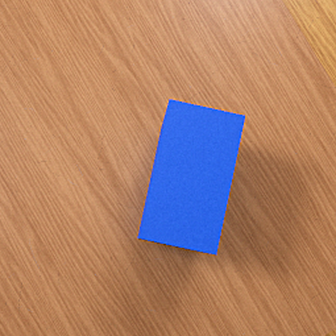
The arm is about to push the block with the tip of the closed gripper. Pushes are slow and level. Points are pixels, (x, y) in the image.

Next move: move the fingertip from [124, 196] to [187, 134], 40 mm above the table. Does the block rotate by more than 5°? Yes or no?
Yes
